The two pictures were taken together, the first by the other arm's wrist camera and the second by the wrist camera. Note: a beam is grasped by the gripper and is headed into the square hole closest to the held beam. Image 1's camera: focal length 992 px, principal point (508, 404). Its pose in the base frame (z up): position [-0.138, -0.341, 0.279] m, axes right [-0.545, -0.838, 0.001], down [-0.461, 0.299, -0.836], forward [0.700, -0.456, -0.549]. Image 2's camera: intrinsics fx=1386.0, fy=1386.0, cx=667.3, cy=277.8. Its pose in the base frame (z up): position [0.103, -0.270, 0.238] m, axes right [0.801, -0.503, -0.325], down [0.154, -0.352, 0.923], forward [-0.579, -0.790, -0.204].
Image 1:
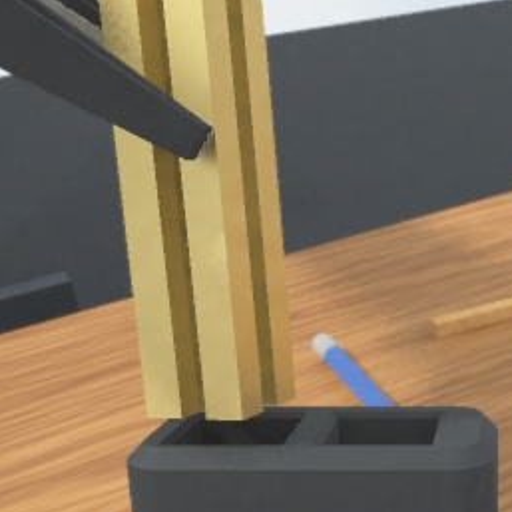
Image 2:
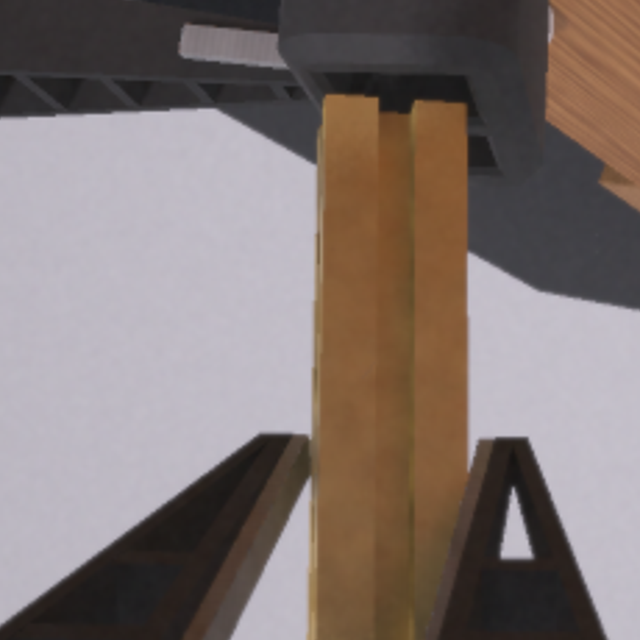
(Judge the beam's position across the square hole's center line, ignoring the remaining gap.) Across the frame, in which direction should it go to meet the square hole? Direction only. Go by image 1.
right

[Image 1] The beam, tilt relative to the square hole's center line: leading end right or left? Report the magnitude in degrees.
1.2° right

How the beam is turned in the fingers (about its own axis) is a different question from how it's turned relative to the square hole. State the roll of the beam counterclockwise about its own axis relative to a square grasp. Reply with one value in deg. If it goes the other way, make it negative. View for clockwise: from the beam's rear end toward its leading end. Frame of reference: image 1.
-16.2

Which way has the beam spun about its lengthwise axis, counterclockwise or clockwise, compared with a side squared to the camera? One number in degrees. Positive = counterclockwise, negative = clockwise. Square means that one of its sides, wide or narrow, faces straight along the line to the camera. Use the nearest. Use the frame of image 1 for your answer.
-33.1

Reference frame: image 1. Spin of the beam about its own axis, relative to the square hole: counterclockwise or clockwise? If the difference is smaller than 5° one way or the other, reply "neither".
clockwise

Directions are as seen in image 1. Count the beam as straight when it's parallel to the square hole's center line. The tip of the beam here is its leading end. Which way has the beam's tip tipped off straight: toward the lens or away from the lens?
Toward the lens, by 3.9°.

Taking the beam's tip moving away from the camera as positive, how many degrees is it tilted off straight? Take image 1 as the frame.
-3.9°

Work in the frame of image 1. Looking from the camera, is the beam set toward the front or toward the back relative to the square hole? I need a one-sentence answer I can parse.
It is set toward the front.
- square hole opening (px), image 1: (237, 427)
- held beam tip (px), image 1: (224, 407)
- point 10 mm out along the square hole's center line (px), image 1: (232, 360)
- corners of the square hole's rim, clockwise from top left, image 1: (166, 443), (200, 412), (301, 412), (279, 443)
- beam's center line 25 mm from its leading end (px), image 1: (206, 232)
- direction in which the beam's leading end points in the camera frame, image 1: [0.04, 0.98, 0.21]
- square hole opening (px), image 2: (402, 100)
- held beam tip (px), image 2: (389, 123)
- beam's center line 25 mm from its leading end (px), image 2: (388, 340)
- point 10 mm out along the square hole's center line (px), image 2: (397, 184)
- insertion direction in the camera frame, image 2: [0.02, -0.98, 0.21]
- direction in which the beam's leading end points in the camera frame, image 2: [-0.04, -0.97, 0.25]
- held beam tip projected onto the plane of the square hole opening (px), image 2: (391, 96)
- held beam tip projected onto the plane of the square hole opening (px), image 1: (226, 429)

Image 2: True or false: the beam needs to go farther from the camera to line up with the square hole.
True
